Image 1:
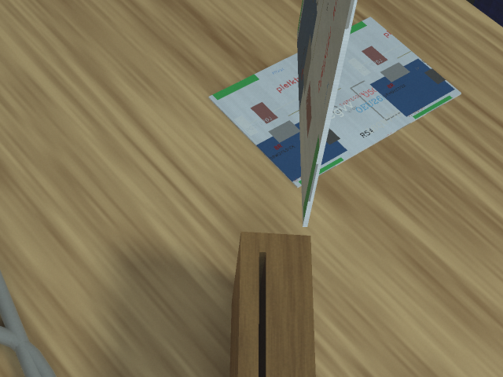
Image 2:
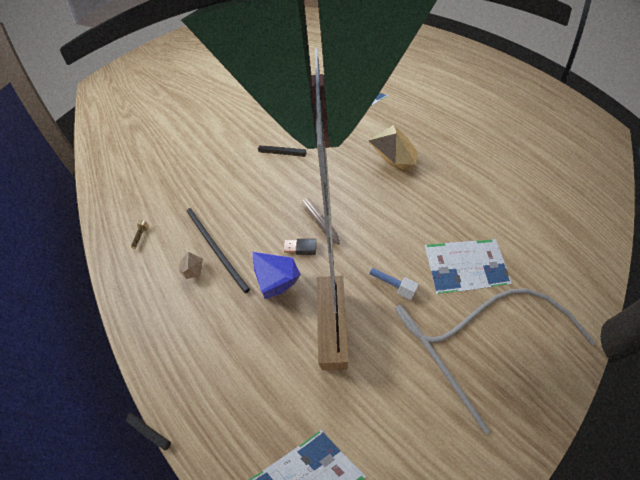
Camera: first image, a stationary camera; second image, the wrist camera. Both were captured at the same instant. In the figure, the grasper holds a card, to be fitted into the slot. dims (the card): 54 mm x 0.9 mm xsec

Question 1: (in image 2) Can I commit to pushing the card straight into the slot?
Yes. It's lined up and straight, so slide it straight in.

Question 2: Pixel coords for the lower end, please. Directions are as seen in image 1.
[301, 122]

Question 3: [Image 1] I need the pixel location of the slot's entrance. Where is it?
[262, 334]

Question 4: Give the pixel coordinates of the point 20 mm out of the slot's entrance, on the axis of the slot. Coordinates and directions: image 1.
[269, 294]

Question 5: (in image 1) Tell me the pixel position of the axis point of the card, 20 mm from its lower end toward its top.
[314, 51]

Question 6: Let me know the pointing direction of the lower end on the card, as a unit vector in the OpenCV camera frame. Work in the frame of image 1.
[-0.08, 0.63, 0.77]

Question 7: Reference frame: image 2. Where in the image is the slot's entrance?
[336, 316]

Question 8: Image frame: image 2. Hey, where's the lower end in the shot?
[332, 258]

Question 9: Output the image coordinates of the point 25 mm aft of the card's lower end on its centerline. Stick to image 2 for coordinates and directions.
[330, 226]

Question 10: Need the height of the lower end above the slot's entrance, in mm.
85

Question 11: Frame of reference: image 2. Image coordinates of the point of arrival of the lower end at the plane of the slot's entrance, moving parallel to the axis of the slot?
[336, 316]

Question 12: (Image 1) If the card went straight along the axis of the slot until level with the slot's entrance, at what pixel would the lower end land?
[262, 333]
